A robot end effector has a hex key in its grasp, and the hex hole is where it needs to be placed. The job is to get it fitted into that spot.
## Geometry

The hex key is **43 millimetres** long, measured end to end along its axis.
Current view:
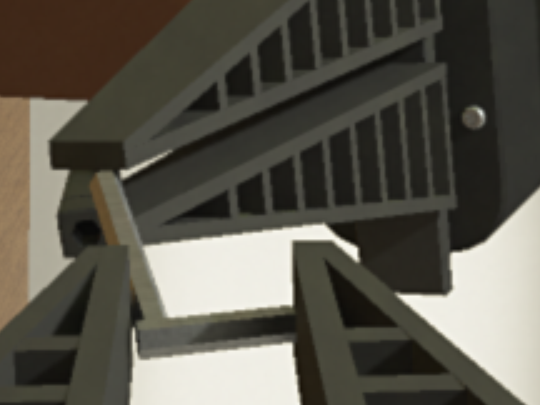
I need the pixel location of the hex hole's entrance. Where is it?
(86, 233)

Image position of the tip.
(104, 183)

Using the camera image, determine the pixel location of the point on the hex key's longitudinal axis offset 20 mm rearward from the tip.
(127, 250)

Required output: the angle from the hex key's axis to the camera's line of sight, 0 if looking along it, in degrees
24.0

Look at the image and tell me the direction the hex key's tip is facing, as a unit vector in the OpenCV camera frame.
[-0.19, -0.31, 0.93]

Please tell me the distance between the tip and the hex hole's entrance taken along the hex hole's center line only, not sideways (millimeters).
13.4

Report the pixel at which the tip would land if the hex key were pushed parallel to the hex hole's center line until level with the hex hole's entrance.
(110, 153)

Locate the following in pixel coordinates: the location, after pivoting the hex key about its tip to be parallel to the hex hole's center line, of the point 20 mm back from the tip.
(94, 235)

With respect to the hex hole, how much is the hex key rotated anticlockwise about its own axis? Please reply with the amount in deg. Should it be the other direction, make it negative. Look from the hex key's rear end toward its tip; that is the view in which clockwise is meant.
-6.0

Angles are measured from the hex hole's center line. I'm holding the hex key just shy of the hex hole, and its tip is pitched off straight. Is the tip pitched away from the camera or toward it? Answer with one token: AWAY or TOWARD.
TOWARD

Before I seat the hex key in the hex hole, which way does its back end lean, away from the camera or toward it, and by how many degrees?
Away from the camera, by 3.5 degrees.

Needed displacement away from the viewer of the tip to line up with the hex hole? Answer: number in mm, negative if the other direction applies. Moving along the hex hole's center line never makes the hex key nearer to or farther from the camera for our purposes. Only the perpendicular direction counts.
+11.7

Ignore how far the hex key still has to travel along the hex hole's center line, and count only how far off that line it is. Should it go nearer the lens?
No
